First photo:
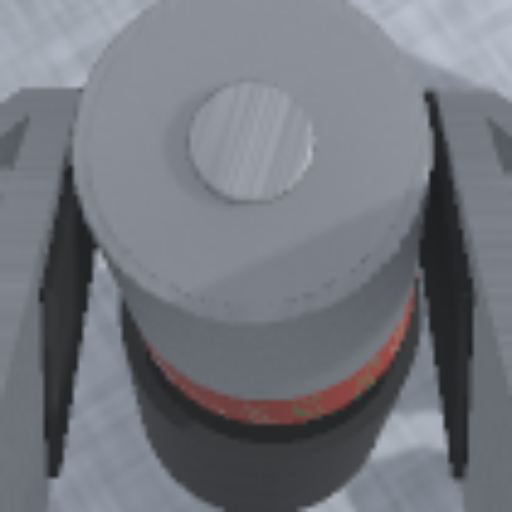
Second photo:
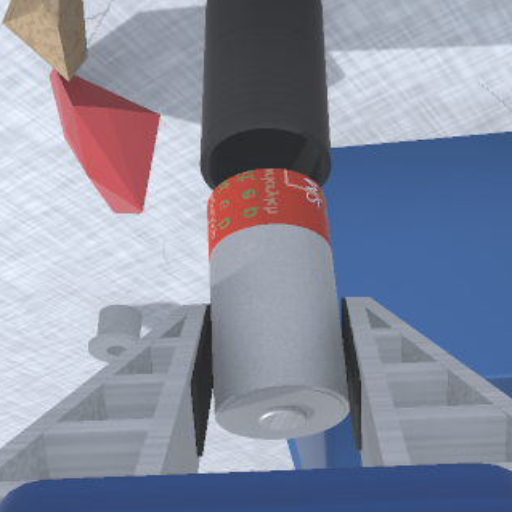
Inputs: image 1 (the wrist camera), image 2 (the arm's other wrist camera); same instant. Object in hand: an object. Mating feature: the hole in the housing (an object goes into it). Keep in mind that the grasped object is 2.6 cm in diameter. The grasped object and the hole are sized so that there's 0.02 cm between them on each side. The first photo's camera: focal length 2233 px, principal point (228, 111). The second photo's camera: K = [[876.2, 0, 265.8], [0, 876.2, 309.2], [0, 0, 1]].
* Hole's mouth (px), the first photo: (271, 308)
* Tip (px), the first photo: (273, 286)
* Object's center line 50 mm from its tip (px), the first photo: (250, 144)
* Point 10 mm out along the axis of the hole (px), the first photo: (273, 287)
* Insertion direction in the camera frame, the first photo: [0.00, 0.28, 0.96]
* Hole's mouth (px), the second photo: (265, 167)
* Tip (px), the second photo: (266, 205)
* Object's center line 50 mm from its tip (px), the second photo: (282, 415)
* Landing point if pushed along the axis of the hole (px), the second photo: (265, 168)
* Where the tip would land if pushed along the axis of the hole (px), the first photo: (271, 307)
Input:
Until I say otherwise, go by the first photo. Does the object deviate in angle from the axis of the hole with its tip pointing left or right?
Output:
Right
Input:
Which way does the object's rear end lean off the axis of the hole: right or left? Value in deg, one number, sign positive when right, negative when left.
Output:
-3
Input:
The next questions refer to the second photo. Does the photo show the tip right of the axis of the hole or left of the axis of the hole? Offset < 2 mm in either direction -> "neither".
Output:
neither
